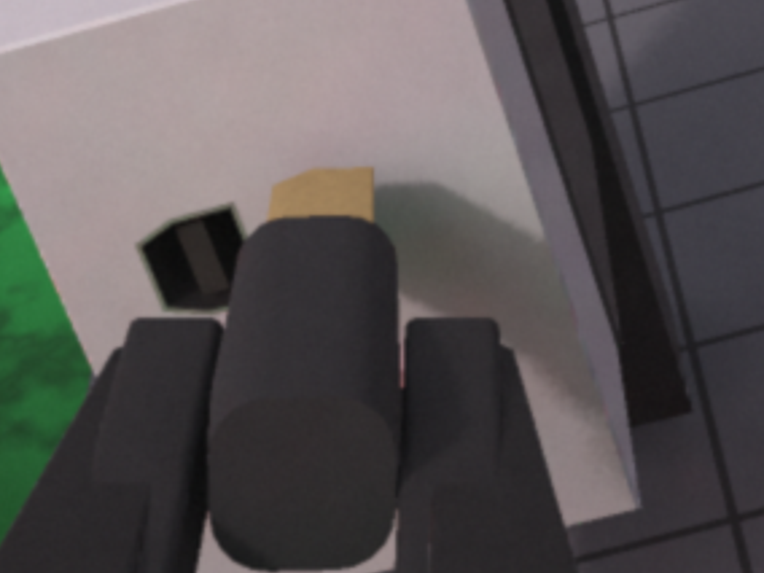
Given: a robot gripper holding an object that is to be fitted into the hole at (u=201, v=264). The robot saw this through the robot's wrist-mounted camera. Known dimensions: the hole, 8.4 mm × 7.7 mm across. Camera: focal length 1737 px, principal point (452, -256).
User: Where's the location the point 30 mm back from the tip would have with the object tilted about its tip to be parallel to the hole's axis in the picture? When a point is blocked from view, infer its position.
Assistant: (291, 532)
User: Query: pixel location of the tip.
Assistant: (323, 220)
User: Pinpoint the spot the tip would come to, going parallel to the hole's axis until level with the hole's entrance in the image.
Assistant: (327, 184)
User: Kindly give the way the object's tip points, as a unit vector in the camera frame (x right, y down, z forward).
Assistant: [-0.04, -0.10, 0.99]
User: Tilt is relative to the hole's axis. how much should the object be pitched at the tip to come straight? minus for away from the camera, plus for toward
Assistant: +14°
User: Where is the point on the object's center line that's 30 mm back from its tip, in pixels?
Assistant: (307, 420)
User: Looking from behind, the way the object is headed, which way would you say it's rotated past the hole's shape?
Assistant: Clockwise.
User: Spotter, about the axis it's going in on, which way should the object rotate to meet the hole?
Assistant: Counterclockwise
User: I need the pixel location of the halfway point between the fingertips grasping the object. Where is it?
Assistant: (315, 364)
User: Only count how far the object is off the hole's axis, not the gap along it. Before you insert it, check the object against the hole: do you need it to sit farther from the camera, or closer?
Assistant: Farther
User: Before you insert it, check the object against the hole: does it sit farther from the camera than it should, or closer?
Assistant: Closer
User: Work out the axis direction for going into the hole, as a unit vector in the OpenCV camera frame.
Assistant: [-0.01, -0.33, 0.94]
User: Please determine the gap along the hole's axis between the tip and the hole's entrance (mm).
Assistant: 4.5 mm
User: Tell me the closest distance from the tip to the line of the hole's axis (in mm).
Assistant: 12.1 mm
